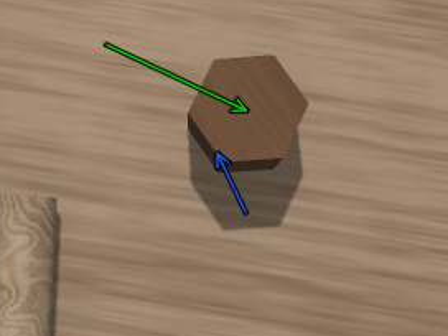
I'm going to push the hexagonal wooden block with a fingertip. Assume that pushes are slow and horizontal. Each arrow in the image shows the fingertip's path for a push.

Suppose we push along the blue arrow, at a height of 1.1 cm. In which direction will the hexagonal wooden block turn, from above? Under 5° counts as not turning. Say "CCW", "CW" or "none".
CW
